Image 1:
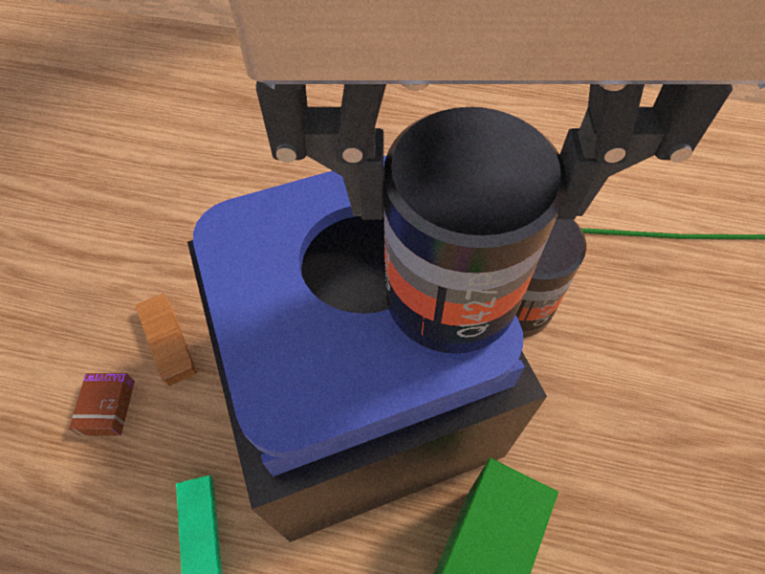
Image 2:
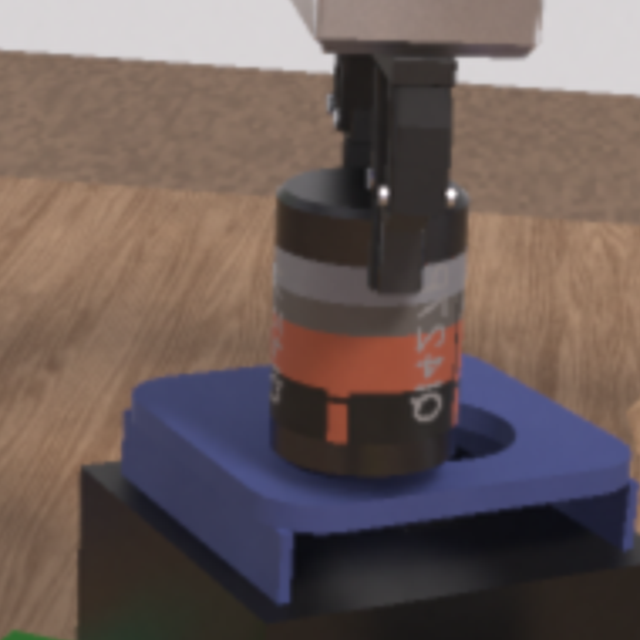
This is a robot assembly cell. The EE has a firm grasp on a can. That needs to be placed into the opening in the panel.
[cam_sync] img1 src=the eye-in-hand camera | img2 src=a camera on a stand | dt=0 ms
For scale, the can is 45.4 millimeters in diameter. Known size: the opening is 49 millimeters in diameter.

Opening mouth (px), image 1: [364, 255]
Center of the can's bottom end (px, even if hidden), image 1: [451, 295]
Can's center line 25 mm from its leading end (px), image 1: [458, 256]
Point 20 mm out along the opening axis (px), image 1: [362, 222]
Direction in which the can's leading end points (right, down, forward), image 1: [0.01, 0.49, 0.87]
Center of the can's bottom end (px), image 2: [362, 451]
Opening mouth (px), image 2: [420, 428]
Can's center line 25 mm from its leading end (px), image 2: [366, 353]
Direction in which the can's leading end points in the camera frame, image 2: [-0.02, 0.92, 0.39]
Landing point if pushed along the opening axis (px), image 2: [360, 469]
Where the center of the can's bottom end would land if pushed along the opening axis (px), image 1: [449, 302]
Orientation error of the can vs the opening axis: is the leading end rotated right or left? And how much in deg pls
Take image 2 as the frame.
1 degree right
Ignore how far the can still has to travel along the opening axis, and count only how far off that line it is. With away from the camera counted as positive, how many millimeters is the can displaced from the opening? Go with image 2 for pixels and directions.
-33.7 mm
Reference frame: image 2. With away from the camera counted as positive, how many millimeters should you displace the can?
33.7 mm
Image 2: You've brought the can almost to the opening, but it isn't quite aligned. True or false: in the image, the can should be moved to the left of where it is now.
False
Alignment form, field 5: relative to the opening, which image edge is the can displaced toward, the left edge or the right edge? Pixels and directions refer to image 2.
Left edge
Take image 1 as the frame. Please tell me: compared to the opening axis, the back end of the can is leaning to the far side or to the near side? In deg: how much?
1 degree to the near side
